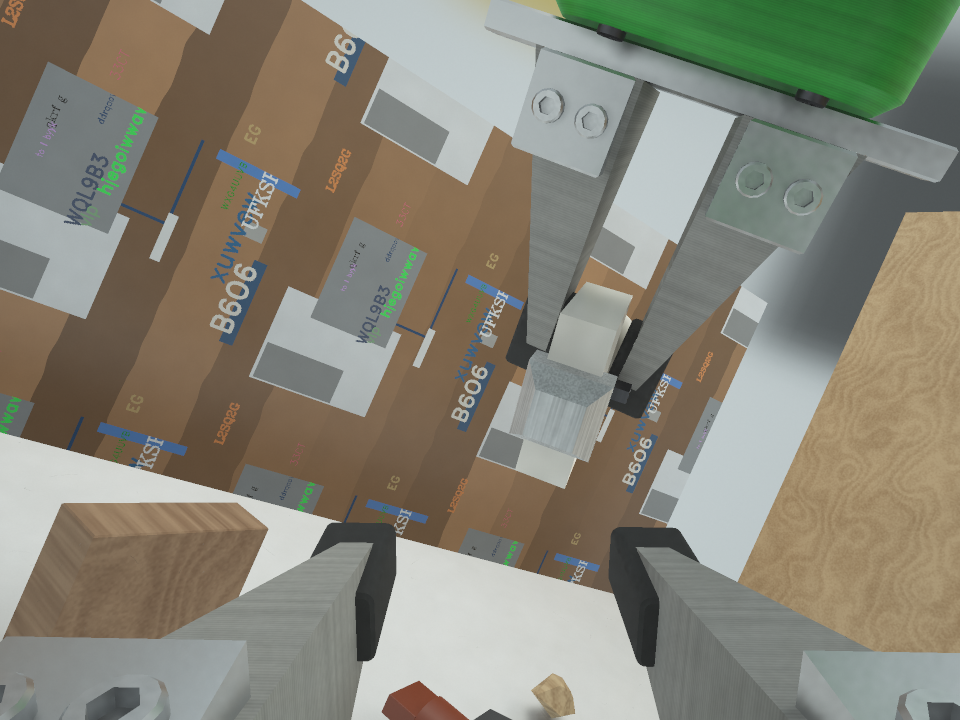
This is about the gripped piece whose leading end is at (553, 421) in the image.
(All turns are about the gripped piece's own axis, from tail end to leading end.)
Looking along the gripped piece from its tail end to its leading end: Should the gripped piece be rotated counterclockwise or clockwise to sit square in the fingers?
counterclockwise
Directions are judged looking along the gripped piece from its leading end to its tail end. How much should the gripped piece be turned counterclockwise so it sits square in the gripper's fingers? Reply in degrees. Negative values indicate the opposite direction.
-6
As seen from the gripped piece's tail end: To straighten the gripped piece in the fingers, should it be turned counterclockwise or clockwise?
counterclockwise
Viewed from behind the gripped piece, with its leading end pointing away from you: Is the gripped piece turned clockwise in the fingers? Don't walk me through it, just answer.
yes
